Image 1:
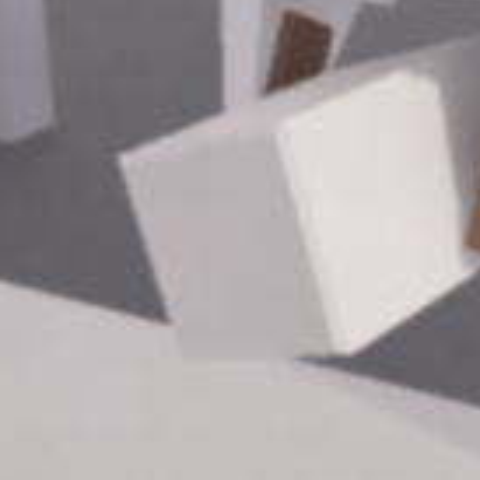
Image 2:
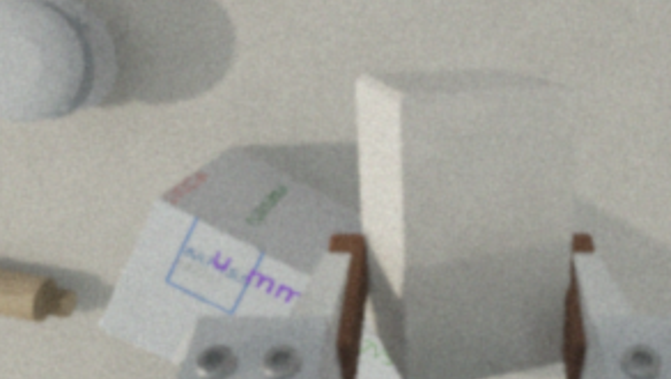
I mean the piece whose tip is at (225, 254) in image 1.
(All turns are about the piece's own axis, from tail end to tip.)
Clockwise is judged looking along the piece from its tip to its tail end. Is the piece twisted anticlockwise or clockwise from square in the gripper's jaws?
Anticlockwise
